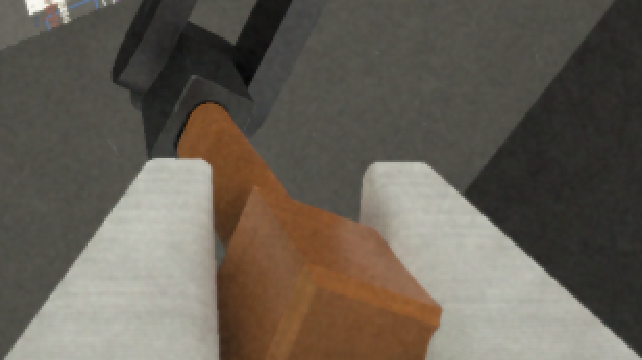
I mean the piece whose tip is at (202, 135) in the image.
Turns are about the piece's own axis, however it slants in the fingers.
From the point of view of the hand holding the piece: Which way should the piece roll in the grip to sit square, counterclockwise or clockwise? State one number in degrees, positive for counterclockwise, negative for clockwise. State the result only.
23

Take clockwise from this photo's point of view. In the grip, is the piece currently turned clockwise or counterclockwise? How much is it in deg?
clockwise, 23°

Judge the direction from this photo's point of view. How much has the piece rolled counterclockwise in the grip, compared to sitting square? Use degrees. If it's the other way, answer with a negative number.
-23
